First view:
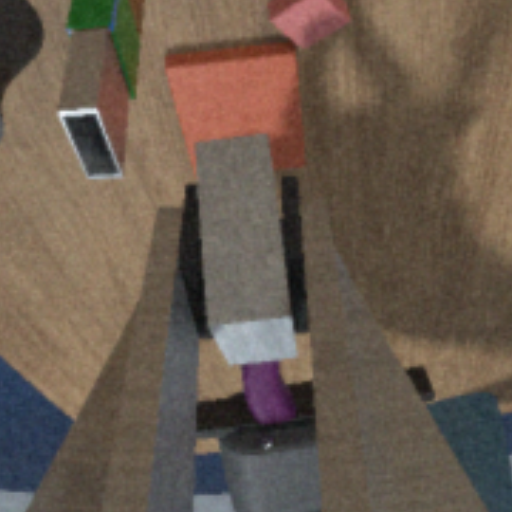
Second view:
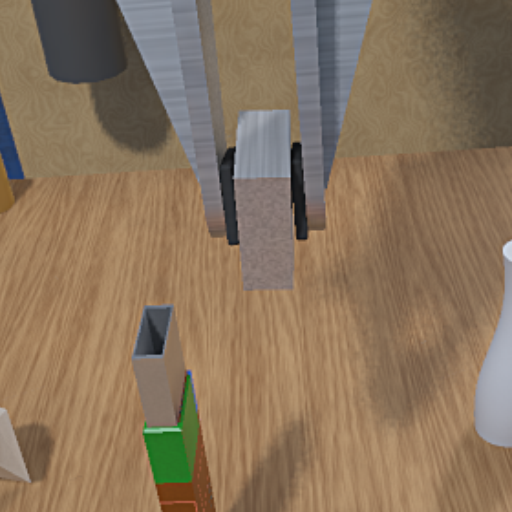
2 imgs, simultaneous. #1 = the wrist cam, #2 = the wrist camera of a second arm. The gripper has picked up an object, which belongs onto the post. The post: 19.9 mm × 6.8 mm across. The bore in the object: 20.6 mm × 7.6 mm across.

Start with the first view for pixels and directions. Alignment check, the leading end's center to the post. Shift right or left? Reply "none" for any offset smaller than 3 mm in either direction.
left
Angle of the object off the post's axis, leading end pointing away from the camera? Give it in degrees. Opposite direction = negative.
-7
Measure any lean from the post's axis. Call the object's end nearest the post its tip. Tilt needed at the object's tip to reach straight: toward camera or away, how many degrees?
Away, 7°
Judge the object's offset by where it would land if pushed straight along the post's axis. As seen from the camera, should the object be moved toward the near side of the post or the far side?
far
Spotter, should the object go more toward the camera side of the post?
No
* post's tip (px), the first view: (91, 146)
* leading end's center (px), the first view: (239, 174)
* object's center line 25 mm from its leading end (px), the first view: (255, 330)
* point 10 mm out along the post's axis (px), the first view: (86, 192)
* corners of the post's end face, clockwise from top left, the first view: (57, 111), (96, 108), (123, 177), (88, 179)
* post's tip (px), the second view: (153, 330)
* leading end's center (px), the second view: (269, 254)
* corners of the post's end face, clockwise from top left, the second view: (144, 305), (173, 304), (163, 357), (131, 359)
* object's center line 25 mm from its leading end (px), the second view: (263, 151)
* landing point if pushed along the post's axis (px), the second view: (274, 307)
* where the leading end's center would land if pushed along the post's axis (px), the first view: (236, 107)
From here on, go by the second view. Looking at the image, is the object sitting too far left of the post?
No
